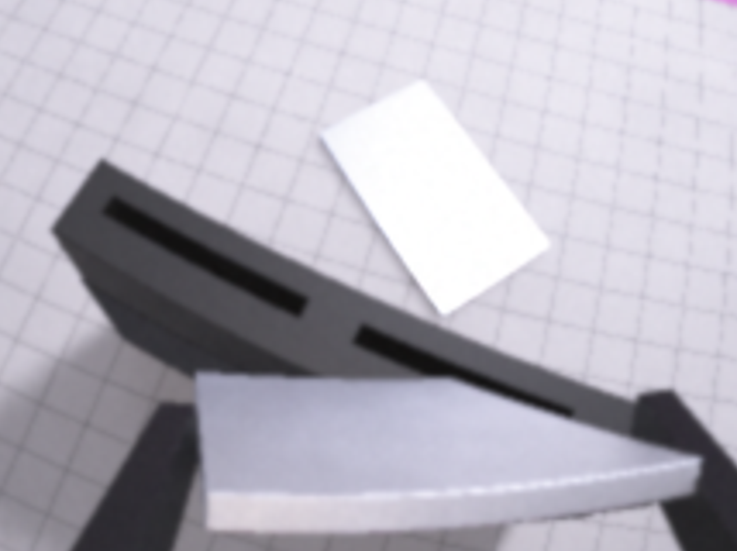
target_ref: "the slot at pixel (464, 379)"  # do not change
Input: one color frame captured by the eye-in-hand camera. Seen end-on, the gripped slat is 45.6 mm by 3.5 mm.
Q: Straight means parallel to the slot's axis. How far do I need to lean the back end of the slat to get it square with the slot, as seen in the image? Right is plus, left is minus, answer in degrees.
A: -6°

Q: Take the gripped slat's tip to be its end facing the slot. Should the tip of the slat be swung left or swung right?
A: It should be swung right.

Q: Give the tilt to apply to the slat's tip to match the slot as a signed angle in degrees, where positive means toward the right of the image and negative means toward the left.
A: +6°

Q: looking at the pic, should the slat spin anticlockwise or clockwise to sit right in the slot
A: clockwise

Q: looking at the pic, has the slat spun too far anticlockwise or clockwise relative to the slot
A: anticlockwise

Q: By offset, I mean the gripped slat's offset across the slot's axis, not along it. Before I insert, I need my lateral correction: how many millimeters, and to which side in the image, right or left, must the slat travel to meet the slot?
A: 28.1 mm, right

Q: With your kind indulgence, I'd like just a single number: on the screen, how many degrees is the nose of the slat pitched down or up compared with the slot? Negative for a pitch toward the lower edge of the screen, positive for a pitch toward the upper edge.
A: +18°

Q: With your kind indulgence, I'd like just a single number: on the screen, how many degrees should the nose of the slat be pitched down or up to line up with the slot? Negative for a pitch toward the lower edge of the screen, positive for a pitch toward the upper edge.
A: -18°

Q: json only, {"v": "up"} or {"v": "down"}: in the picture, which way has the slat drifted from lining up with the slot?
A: {"v": "down"}

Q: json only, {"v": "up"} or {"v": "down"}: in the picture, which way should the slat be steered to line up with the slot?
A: {"v": "up"}

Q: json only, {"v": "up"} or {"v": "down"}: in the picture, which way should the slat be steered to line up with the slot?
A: {"v": "up"}
